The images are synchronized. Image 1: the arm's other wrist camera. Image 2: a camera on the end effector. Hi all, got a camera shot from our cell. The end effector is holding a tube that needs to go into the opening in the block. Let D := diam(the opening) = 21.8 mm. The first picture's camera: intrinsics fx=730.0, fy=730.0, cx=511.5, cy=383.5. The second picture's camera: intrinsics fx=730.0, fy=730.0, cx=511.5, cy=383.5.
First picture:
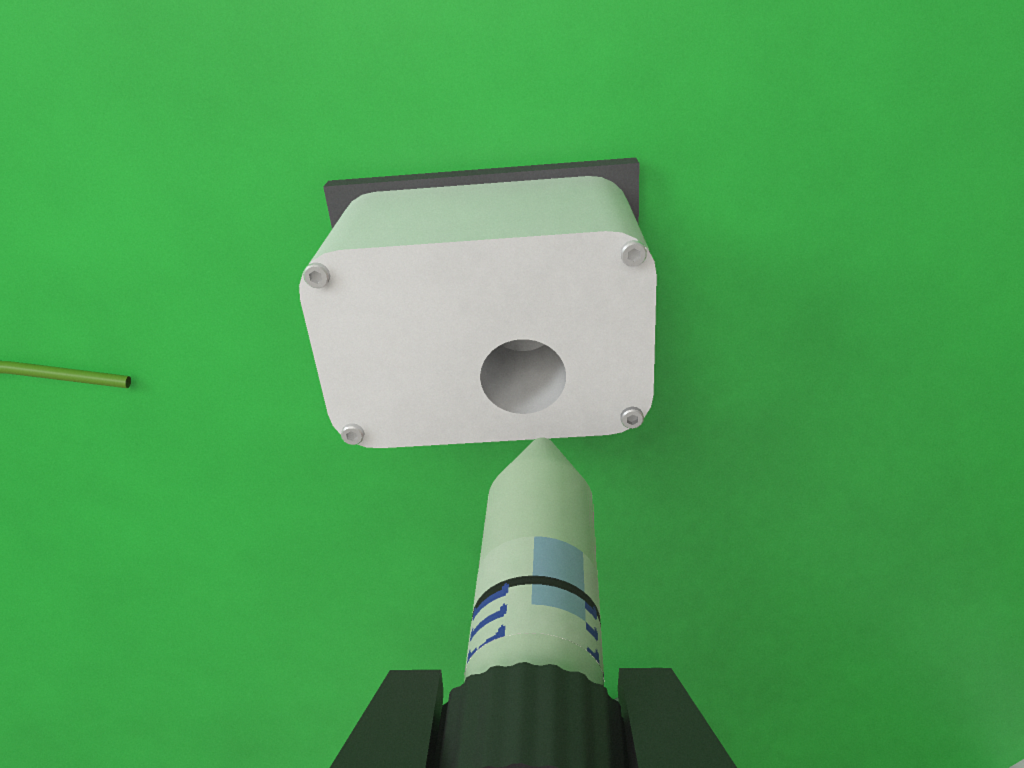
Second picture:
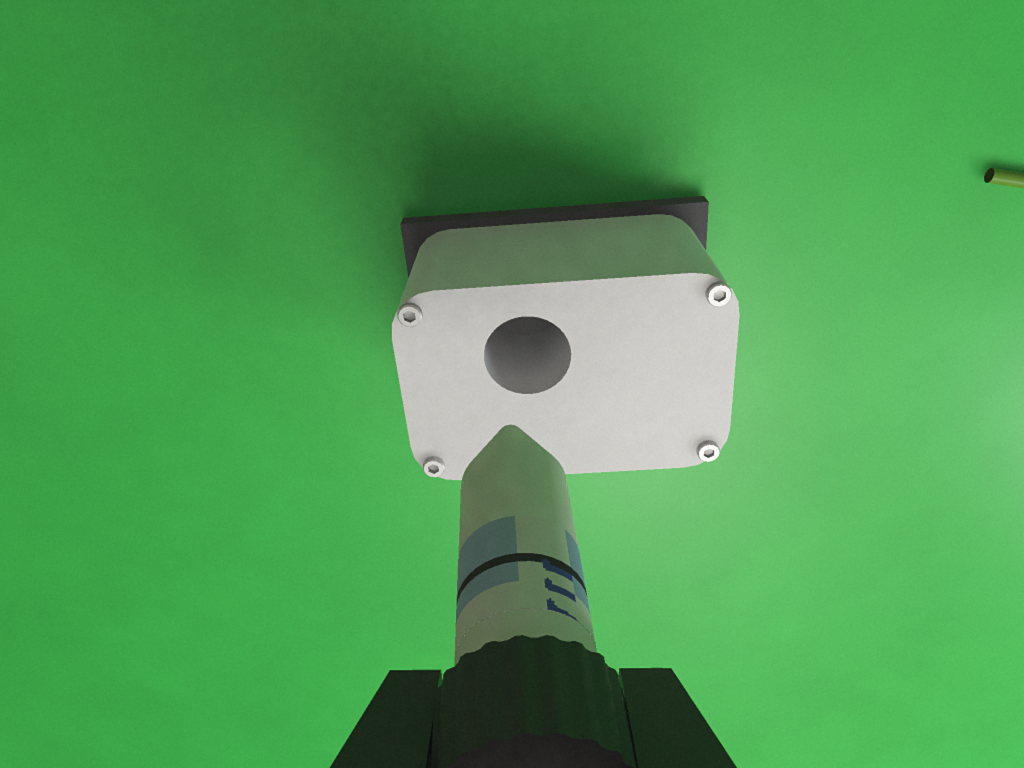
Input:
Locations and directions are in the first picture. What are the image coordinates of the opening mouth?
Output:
(523, 377)
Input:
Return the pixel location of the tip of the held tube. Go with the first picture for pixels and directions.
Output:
(542, 447)
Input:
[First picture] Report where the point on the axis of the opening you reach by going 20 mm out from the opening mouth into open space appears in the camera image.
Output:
(523, 421)
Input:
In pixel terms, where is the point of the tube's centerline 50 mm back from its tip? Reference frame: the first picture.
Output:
(535, 636)
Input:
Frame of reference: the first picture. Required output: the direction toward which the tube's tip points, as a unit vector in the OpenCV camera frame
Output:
[0.06, -0.51, 0.86]
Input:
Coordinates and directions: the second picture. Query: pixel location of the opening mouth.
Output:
(527, 356)
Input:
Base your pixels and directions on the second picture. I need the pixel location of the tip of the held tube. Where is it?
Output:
(510, 434)
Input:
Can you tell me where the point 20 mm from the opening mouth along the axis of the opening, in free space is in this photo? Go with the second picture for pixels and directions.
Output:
(528, 397)
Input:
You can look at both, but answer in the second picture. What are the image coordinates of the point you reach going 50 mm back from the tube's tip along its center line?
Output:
(522, 616)
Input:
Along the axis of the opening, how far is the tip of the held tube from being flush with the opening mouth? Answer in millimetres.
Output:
33 mm
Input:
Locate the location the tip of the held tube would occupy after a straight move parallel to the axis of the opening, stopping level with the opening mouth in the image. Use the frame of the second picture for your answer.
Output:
(511, 362)
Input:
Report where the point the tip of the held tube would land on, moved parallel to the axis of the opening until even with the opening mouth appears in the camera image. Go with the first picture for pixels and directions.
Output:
(538, 371)
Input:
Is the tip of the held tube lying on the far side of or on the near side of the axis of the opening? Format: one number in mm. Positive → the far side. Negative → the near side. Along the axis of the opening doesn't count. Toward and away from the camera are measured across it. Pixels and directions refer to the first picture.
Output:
-2
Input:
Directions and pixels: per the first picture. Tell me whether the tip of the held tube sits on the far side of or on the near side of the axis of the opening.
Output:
near side
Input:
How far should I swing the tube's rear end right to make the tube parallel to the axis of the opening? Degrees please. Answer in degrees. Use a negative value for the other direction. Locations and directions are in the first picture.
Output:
3
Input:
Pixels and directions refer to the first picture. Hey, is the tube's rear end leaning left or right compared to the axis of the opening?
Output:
left
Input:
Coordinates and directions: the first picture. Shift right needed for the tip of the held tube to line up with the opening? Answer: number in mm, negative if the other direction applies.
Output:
-4
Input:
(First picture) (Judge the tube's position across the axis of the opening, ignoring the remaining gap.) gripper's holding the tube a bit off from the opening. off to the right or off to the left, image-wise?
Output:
to the right
